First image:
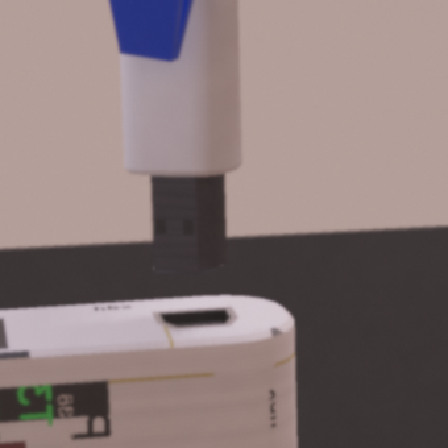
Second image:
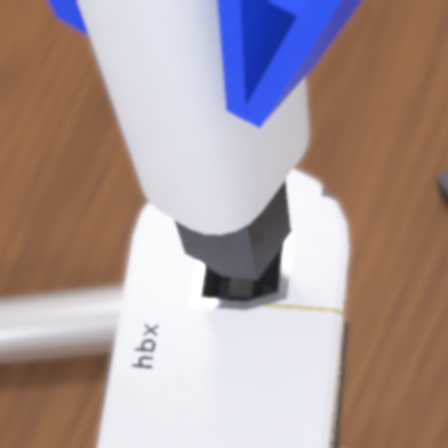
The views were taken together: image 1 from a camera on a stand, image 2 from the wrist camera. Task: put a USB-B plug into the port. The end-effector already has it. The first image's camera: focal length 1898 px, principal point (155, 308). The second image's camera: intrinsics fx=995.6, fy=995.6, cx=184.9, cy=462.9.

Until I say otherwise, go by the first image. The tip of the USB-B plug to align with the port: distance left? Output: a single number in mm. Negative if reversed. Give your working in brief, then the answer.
Leading end at (186, 268), port at (196, 318)
Gap along the axis ≈ 6.5 mm
Pushed straight in, it lands at (188, 320)
Its miss has a component of 8.3 px left
Scale that way ≈ 8.2 px/mm
Offset = 8.3 / 8.2 = 1.0 mm
So: -1.0

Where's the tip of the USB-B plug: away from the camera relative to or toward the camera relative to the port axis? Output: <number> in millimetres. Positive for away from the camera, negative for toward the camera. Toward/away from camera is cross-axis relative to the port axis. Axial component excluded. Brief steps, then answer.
The first image: leading end at (186, 268), port at (196, 318)
The second image: leading end at (241, 239), port at (243, 263)
Let g be the gap along the axis, d the offset away from the first image's camera, and s the offset to the right in the first image
s ≈ -1.0 mm
In the first image it looks 6.1 mm out along the axis: 0.97 g + 0.25 d = 6.1
In the second image it looks 0.1 mm across the axis (right is positive): -0.94 d + 0.35 s = 0.1
Solving: g = 6.4 mm, d = -0.5 mm
So: -0.5

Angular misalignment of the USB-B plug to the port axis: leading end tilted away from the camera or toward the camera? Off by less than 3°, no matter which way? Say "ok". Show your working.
If it were straight, the USB-B plug would be seen about 77° from end-on
It's seen about 79° from end-on
Its rear end leans 79 - 77 = 2° away from the camera, so its leading end points toward the camera
So: ok

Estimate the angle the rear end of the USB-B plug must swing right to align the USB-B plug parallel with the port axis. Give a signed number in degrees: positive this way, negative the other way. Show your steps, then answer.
Leading end at (186, 268)
20 mm back along its center line: (181, 103)
If it were straight, that would be at (180, 103)
The difference has a component of 1.2 px right
At about 8.43 px/mm, that's 1.2 / 8.43 = 0.1 mm
Its rear end leans asin(0.1 / 20) = 0° that way
So: 0

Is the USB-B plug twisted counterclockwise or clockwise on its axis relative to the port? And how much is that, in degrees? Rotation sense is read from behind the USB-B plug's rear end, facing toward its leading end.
Clockwise, 28°

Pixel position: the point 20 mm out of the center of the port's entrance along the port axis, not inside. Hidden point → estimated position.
(190, 156)

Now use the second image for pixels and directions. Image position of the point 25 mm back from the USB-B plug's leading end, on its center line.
(202, 46)

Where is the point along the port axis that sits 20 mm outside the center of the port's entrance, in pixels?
(226, 139)

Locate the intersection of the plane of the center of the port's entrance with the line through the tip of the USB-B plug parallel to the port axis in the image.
(246, 273)

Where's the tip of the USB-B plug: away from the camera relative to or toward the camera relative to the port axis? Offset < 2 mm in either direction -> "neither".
neither

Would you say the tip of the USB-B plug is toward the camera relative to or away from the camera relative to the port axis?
Toward

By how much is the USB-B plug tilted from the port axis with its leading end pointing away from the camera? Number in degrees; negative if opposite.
-1
